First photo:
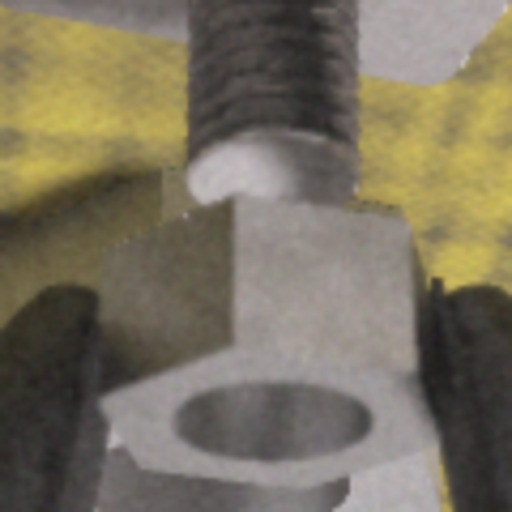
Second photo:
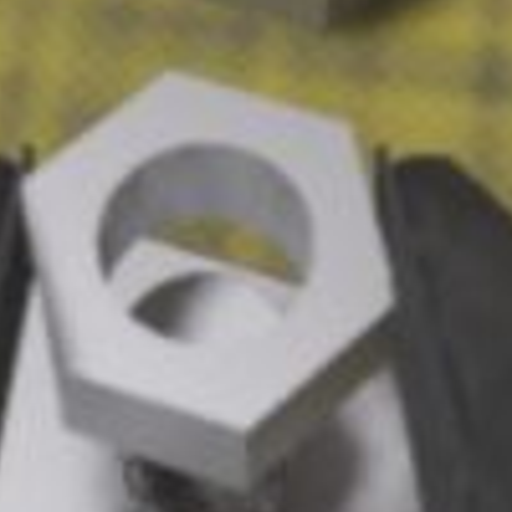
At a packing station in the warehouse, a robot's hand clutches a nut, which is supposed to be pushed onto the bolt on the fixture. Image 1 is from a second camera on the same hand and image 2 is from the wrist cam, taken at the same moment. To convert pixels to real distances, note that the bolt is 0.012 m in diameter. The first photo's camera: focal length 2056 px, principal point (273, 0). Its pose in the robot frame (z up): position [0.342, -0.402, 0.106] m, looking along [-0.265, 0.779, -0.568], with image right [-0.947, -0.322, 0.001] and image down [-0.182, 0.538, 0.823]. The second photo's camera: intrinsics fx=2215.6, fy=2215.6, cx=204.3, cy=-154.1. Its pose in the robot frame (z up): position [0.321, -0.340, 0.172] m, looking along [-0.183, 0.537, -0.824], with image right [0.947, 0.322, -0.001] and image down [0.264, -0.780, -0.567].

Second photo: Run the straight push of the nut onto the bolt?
Yes. It's lined up and straight, so push it straight on.
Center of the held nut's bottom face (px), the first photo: (271, 272)
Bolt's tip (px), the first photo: (273, 184)
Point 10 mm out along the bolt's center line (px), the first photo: (273, 323)
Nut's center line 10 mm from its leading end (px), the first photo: (272, 420)
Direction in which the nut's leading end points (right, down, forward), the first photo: [0.00, -0.82, 0.57]
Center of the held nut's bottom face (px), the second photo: (206, 312)
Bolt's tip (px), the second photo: (204, 355)
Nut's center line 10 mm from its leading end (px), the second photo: (205, 242)
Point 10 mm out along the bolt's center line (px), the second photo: (204, 290)
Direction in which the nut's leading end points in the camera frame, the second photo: [0.00, 0.57, 0.82]
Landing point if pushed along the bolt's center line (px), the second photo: (206, 352)
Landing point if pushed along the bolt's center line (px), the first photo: (271, 185)
